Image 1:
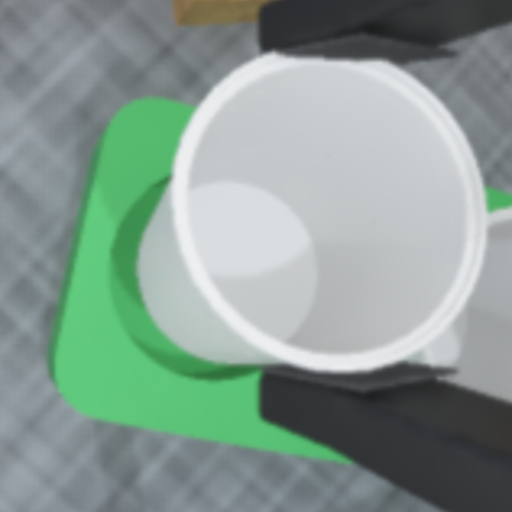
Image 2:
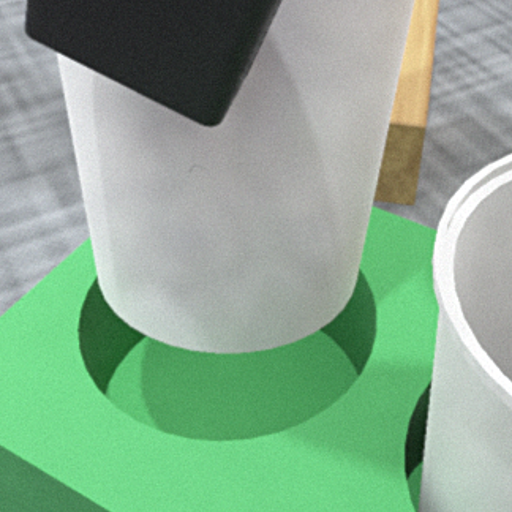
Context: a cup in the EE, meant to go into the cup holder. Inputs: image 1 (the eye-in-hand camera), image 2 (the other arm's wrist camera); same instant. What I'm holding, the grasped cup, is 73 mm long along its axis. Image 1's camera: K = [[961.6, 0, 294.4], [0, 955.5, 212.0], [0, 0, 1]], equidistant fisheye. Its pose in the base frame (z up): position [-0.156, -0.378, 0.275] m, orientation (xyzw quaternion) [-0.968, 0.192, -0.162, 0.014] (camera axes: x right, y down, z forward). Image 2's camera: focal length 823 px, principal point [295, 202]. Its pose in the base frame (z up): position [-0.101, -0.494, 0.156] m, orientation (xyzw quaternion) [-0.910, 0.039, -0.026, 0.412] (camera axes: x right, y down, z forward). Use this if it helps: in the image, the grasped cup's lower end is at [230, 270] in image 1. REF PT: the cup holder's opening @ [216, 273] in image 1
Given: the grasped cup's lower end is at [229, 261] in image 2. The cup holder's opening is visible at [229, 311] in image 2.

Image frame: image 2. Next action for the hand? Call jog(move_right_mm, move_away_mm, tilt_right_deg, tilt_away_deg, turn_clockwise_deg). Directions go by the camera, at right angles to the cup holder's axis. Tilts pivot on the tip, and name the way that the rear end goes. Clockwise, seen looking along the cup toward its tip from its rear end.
jog(-0.5, -0.2, -3, -6, 0)
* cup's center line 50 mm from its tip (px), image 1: [296, 229]
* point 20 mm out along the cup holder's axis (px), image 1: [236, 270]
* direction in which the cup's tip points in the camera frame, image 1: [-0.31, 0.21, 0.93]
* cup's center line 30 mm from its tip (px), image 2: [231, 108]
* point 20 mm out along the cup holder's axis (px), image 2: [224, 232]
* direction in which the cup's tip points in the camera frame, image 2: [-0.06, 0.82, 0.57]
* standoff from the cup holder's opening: 12.9 mm
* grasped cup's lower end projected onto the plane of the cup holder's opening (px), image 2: [231, 310]
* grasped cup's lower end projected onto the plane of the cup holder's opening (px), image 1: [218, 271]
